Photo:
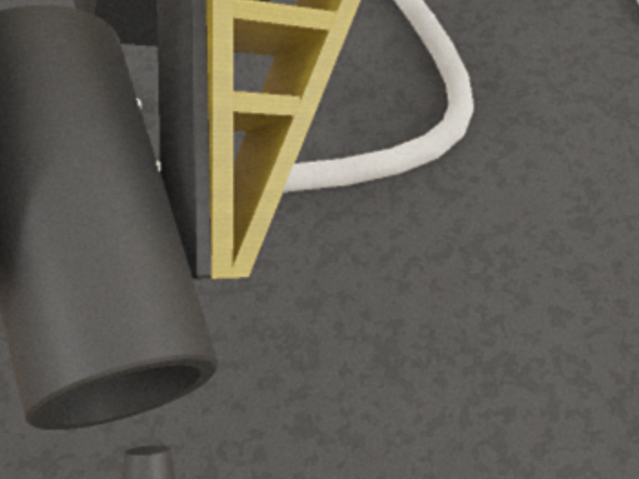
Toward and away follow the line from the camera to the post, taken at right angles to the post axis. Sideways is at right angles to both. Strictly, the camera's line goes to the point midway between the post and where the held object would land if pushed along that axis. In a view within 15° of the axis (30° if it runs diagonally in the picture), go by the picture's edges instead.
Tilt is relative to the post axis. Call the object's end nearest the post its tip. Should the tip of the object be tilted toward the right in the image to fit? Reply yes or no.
no
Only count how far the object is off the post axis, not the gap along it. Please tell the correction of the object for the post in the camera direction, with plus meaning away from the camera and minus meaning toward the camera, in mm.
-6 mm
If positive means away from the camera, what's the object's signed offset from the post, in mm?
+6 mm
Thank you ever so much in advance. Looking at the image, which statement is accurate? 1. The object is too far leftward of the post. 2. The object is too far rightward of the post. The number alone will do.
1
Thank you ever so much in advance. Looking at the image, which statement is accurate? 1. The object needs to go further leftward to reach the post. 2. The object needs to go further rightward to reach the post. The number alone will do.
2
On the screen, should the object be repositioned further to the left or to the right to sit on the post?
It should be repositioned further to the right.
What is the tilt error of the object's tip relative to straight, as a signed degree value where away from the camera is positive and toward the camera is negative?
-25°
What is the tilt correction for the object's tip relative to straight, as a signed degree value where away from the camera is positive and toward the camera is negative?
+25°
